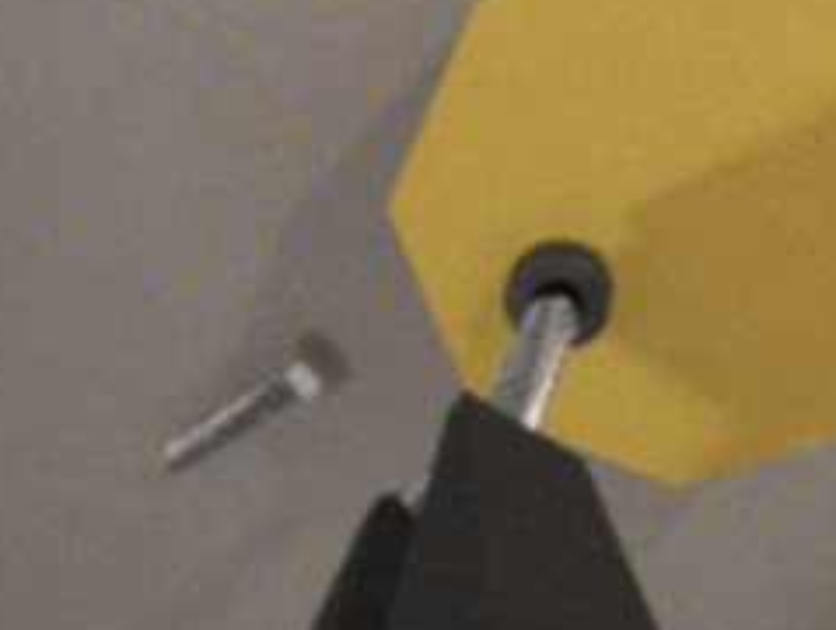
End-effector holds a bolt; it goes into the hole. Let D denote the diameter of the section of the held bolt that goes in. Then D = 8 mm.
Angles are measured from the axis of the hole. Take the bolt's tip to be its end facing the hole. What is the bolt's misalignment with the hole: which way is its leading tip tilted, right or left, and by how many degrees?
Right, 4.8 degrees
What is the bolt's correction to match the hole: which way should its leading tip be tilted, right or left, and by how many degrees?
Left, 4.8 degrees
